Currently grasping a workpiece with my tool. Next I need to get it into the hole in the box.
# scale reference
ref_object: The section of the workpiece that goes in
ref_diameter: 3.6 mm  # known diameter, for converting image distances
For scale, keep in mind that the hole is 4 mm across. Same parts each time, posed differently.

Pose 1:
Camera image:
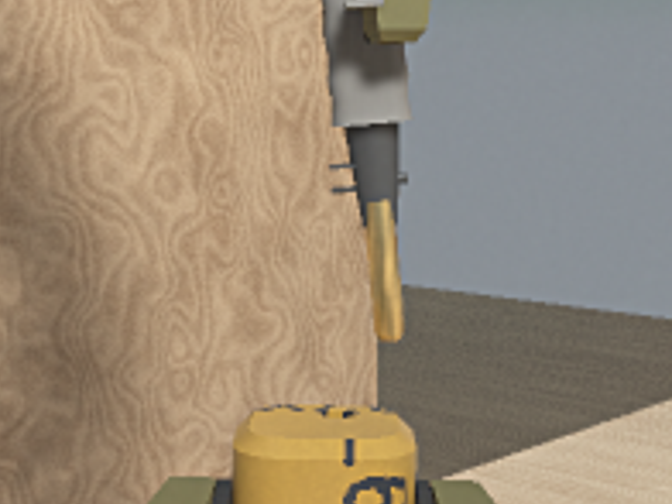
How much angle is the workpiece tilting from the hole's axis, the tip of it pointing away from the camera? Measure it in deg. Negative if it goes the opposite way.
2
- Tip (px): (390, 339)
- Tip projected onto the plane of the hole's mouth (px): (388, 414)
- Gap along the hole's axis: 9.0 mm

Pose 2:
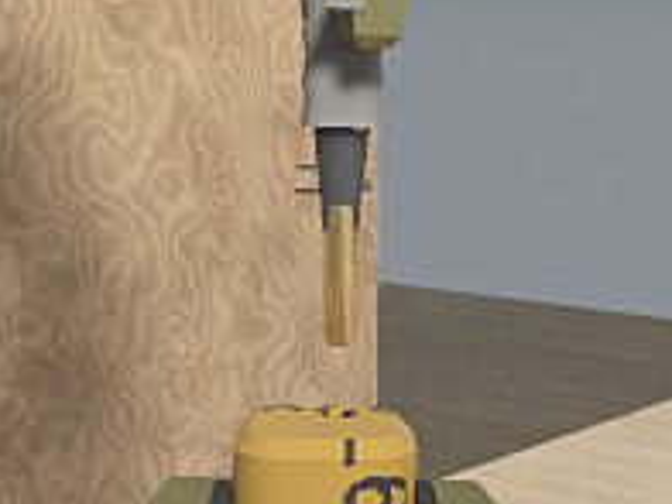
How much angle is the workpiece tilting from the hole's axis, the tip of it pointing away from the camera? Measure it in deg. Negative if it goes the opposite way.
0
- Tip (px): (338, 344)
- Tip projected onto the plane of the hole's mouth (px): (337, 413)
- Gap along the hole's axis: 8.3 mm

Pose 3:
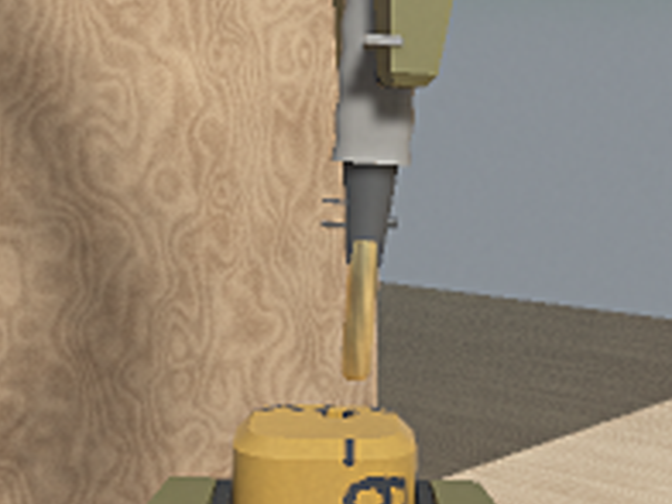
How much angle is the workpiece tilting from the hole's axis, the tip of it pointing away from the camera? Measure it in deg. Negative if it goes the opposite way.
-3
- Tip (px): (355, 379)
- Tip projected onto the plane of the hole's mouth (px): (354, 413)
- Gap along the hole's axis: 4.1 mm

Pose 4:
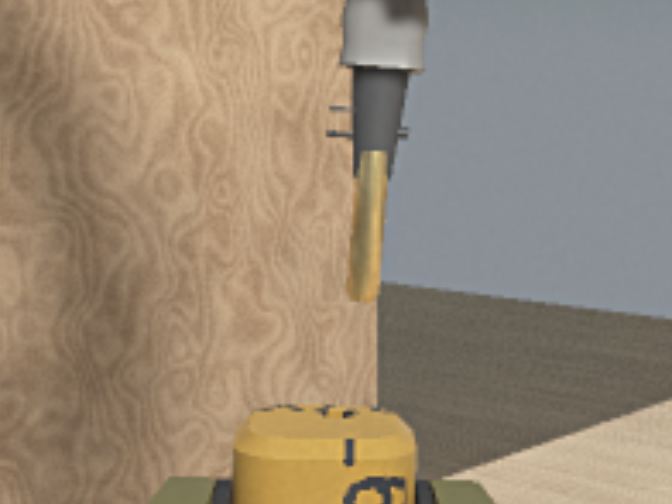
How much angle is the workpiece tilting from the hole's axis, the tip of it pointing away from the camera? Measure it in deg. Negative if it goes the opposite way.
-3
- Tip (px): (361, 301)
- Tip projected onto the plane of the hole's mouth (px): (359, 434)
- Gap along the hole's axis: 14.9 mm

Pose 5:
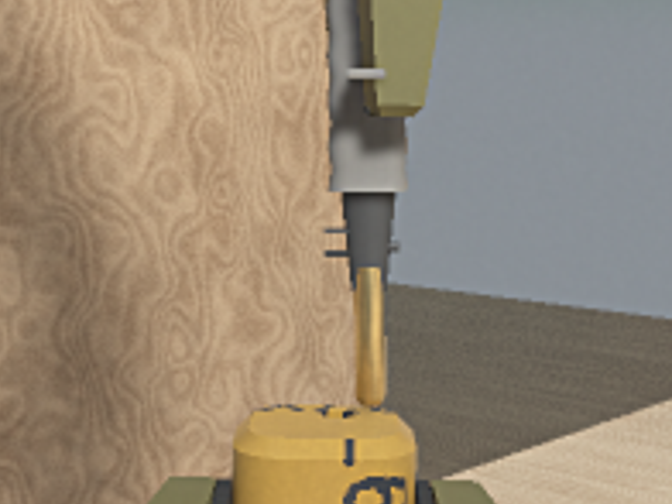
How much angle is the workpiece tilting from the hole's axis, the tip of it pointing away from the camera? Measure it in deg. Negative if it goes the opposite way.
-1
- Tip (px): (370, 404)
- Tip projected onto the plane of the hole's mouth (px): (369, 411)
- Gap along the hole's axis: 0.9 mm

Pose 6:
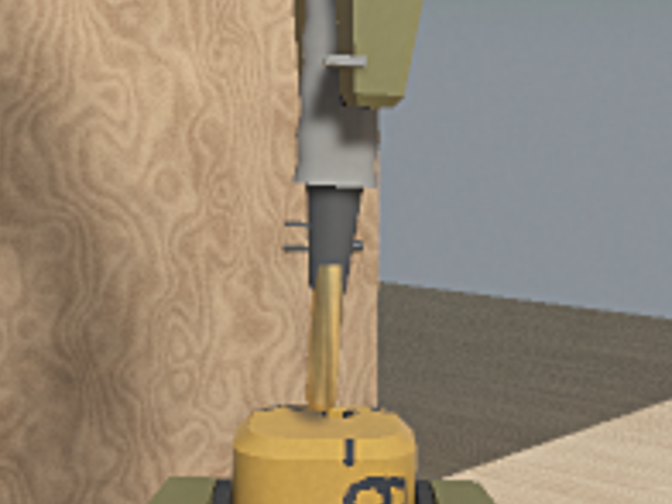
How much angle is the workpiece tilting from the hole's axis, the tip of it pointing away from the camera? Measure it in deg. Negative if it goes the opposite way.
-1
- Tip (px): (320, 408)
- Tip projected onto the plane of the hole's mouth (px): (320, 426)
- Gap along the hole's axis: 2.1 mm

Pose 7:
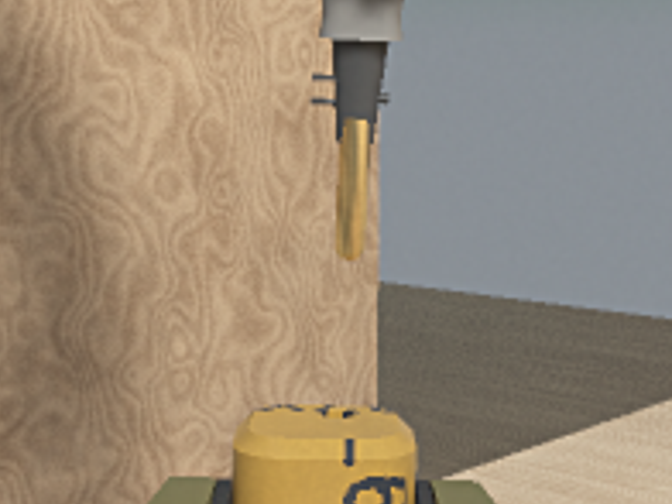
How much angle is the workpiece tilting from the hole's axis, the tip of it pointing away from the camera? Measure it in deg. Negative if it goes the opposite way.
8
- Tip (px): (348, 257)
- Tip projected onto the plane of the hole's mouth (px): (346, 413)
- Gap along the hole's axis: 18.6 mm

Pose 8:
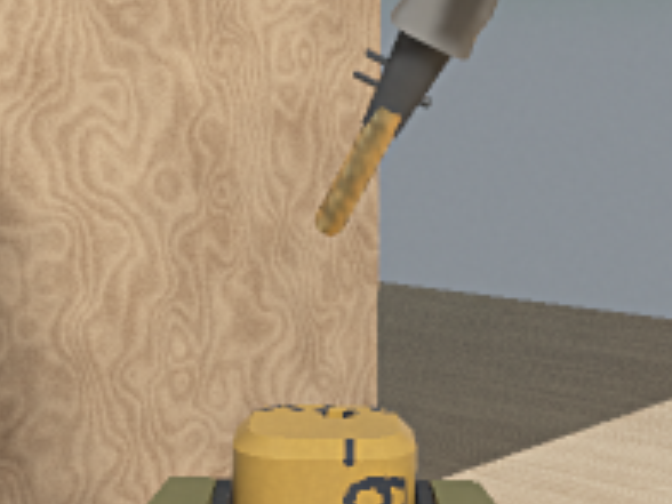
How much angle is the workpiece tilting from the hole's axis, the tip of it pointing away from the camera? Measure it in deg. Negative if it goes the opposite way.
19
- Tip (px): (325, 230)
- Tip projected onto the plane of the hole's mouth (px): (322, 419)
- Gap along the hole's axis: 22.1 mm
